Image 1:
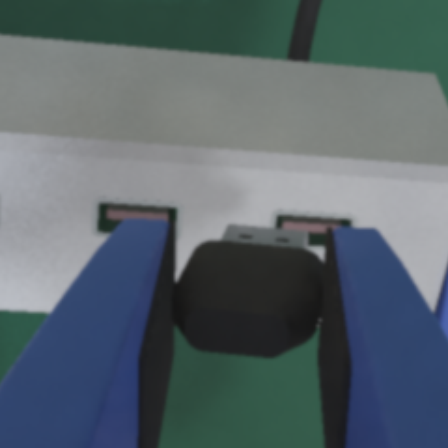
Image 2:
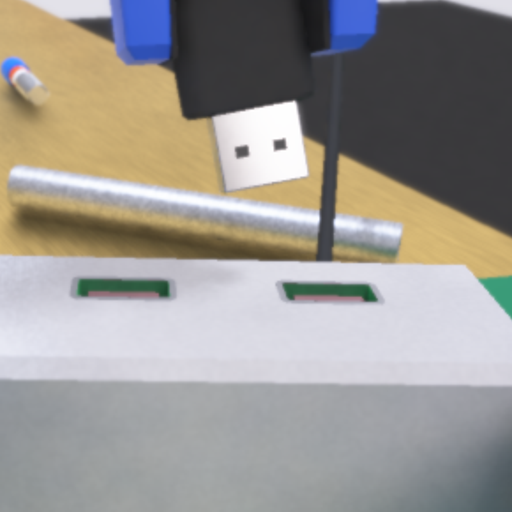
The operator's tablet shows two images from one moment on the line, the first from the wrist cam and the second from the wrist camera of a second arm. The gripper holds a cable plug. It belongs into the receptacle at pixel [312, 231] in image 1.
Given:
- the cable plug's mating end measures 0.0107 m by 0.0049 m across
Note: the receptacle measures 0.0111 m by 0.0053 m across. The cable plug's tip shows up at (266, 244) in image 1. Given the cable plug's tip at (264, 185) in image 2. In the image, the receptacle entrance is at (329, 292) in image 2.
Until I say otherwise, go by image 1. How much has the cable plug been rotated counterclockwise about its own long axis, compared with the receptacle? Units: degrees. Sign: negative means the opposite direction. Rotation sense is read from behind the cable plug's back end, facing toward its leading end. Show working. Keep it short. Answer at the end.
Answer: Across its leading end, its midline runs from (226, 240) to (307, 248)
Matched to the receptacle, that would run from (227, 237) to (306, 251)
So it's rolled about 4° counterclockwise
Answer: 4
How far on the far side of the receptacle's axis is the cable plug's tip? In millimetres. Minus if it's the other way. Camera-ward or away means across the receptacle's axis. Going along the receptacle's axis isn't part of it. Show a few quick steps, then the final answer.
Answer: Image 1: leading end at (266, 244), receptacle at (312, 231)
Image 2: leading end at (264, 185), receptacle at (329, 292)
Let g be the gap along the axis, d the offset away from image 1's camera, and s the offset to the right in image 1
s ≈ -6.4 mm
In image 1 it looks 0.8 mm out along the axis: 0.61 g + 0.79 d + 0.03 s = 0.8
In image 2 it looks 12.3 mm out along the axis: 0.92 g - 0.35 d + 0.18 s = 12.3
Solving: g = 11.7 mm, d = -7.8 mm
Answer: -7.8
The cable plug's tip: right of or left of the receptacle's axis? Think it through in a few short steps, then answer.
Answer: Leading end at (266, 244), receptacle at (312, 231)
Gap along the axis ≈ 11.6 mm
Pushed straight in, it lands at (262, 193)
Its miss has a component of 45.0 px left
Scale that way ≈ 7.0 px/mm
Offset = 45.0 / 7.0 = 6.4 mm
Answer: Left
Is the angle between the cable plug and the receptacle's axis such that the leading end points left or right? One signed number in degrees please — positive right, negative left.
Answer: 8
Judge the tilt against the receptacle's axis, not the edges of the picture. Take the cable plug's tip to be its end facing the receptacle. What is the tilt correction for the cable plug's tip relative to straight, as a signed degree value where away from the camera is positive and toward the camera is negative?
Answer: -19°
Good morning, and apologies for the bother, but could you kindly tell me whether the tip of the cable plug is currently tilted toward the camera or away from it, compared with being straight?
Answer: Away
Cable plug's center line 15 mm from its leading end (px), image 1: (251, 288)
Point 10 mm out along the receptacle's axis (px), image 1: (319, 275)
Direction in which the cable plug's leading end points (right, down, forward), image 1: [0.09, -0.25, 0.96]
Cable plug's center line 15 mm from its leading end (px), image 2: (242, 64)
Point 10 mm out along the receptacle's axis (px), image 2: (337, 215)
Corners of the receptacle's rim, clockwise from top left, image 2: (281, 282), (369, 284), (379, 302), (287, 300)
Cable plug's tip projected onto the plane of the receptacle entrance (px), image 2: (257, 272)
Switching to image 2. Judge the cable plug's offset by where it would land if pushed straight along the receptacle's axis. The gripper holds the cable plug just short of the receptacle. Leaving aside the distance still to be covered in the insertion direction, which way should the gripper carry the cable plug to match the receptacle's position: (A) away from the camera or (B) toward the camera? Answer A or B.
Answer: B
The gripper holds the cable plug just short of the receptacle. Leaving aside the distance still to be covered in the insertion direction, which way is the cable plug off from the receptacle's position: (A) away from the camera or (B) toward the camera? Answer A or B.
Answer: A
